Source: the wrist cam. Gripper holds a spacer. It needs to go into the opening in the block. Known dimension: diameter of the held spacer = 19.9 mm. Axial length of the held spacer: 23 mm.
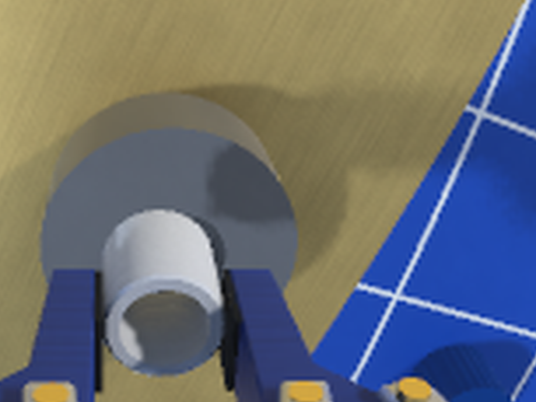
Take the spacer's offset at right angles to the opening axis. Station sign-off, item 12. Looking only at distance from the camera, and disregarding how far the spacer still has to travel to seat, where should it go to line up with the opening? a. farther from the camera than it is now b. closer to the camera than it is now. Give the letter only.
a

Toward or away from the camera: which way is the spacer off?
Toward the camera

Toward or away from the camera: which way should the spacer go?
Away from the camera

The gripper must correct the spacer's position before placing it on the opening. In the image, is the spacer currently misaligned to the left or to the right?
To the left

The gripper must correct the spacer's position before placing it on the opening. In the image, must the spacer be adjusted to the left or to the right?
To the right
